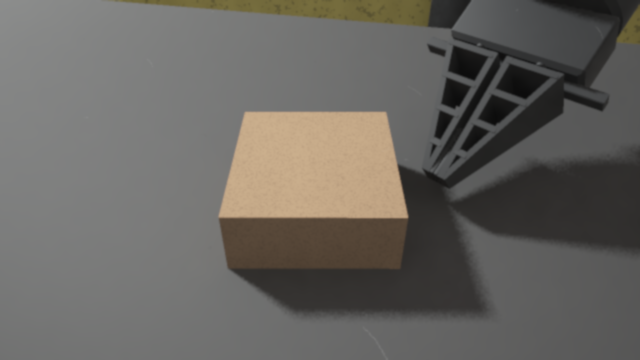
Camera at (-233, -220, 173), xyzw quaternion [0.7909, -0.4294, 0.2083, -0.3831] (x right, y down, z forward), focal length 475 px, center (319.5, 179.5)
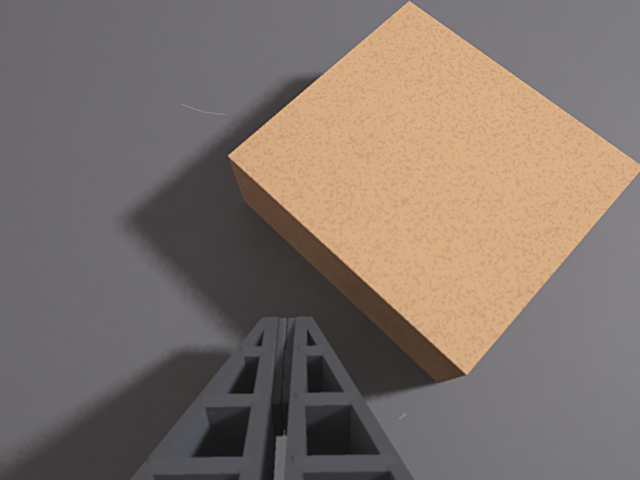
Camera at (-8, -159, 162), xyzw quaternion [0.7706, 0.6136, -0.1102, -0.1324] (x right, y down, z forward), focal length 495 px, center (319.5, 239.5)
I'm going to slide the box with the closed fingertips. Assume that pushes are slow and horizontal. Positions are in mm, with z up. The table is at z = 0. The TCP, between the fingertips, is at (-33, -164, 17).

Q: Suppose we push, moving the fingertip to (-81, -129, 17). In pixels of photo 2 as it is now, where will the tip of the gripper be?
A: (362, 166)

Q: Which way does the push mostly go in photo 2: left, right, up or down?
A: up

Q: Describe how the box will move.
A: It slides, and turns clockwise by about 20° (seen from above).

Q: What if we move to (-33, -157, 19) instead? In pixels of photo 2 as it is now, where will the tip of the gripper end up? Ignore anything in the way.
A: (310, 328)

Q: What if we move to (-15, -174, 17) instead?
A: (266, 404)
